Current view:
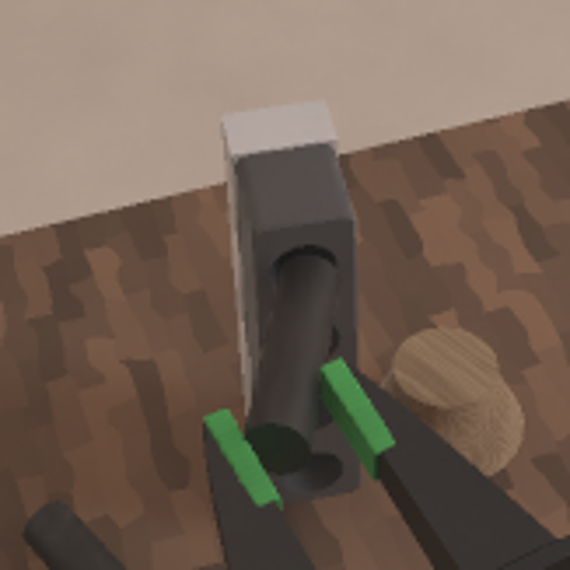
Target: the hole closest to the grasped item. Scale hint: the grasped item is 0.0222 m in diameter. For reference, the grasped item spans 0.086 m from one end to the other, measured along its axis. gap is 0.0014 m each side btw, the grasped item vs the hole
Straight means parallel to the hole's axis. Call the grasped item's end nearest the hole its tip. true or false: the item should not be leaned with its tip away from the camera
true
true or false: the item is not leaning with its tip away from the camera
false
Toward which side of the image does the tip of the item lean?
Right
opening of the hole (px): (304, 270)
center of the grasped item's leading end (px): (309, 279)
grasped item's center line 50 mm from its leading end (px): (290, 373)
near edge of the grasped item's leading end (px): (304, 254)
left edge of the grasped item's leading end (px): (279, 281)
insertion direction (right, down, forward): [-0.18, -0.64, 0.75]
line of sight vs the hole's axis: 46°
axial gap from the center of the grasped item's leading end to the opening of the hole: 4.9 mm
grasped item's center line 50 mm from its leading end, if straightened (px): (338, 384)
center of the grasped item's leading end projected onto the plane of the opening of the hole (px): (306, 269)
